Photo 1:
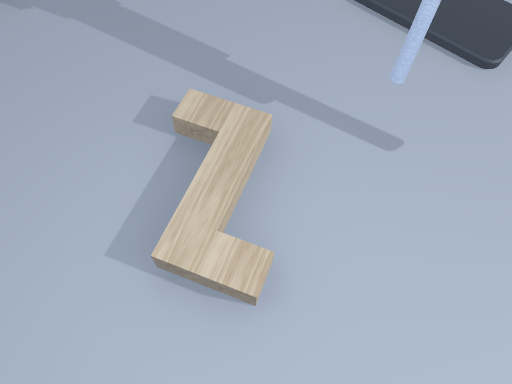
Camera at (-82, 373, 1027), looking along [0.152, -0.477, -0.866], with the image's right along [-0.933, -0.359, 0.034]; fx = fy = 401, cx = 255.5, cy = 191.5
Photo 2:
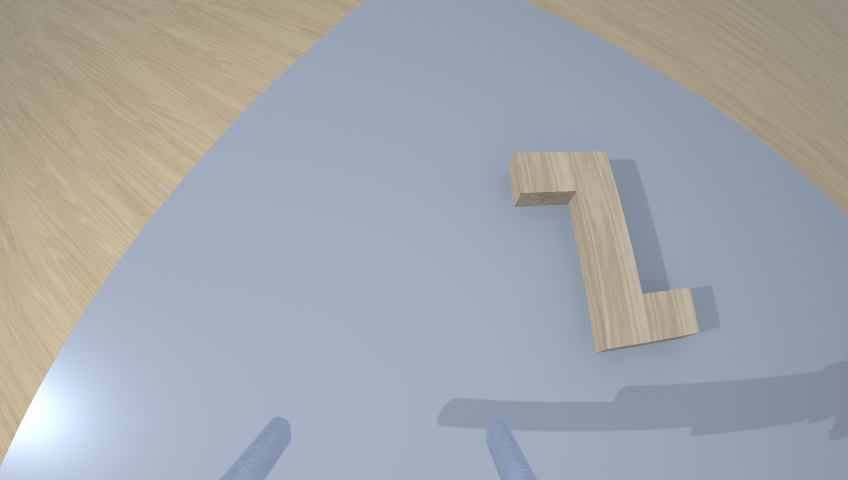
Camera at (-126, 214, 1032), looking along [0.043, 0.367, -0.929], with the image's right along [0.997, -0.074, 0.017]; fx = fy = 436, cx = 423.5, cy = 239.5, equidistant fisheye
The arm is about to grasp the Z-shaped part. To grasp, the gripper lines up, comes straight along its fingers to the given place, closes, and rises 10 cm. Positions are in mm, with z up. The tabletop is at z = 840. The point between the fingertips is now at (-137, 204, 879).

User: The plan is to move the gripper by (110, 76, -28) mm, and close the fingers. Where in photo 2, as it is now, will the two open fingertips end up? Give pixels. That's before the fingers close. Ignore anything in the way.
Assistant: (546, 240) and (669, 240)

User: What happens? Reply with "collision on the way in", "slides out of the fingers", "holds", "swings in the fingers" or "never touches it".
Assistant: holds

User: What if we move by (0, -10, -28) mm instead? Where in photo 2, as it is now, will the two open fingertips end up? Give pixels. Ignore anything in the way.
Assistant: (310, 451) and (477, 453)

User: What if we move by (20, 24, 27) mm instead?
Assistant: (327, 356) and (556, 353)

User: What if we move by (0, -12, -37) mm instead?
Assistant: (316, 453) and (475, 455)

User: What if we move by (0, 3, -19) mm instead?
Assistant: (303, 422) and (478, 425)

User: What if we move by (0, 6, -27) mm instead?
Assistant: (308, 415) and (474, 417)

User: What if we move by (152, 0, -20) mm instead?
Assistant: (663, 389) and (767, 369)
